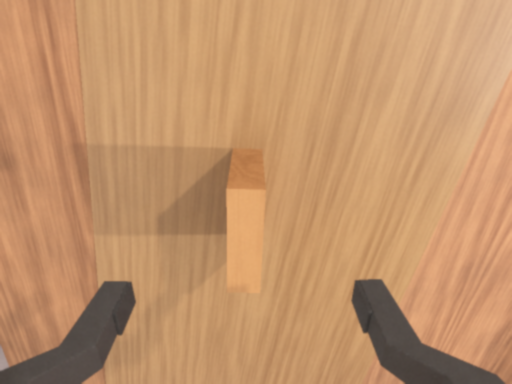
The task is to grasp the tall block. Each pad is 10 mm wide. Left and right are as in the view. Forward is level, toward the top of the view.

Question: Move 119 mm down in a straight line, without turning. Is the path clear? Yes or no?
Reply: No
